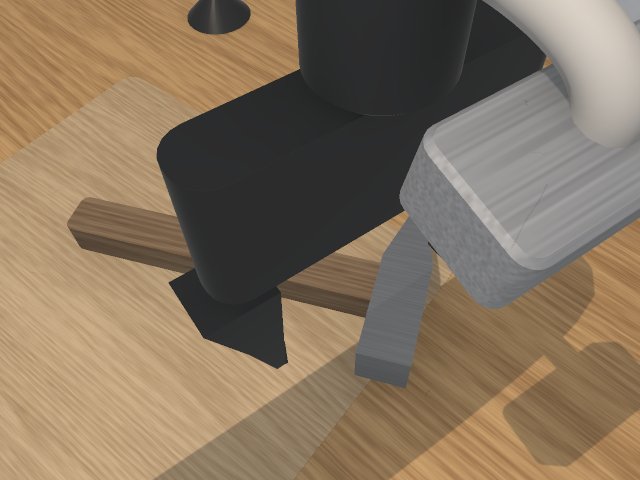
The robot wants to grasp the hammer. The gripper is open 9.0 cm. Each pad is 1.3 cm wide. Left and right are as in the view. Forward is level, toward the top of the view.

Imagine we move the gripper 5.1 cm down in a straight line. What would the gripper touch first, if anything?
Nothing
